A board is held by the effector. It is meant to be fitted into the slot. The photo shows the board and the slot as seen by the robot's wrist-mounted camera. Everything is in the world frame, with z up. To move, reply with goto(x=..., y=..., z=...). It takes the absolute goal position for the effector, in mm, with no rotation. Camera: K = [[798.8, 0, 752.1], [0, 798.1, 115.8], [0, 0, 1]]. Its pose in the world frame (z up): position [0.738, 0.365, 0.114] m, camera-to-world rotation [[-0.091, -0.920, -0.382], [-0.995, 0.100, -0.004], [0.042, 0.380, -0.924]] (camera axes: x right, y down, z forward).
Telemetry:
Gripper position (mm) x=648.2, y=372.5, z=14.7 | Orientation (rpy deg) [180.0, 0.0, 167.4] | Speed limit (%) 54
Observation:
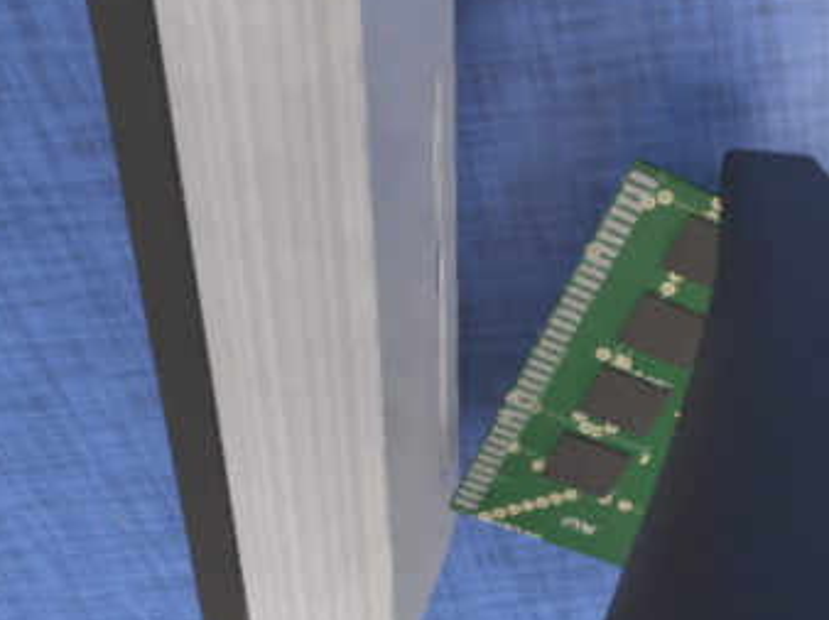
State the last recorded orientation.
[180.0, 0.0, 167.4]
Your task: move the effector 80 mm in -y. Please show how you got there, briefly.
Now at x=648.2, y=372.5, z=14.7
Move by x=0.0, y=-80.0, z=0.0
x: 648.2 + 0.0 = 648.2
y: 372.5 - 80.0 = 292.5
z: 14.7 + 0.0 = 14.7
=> goto(x=648.2, y=292.5, z=14.7)
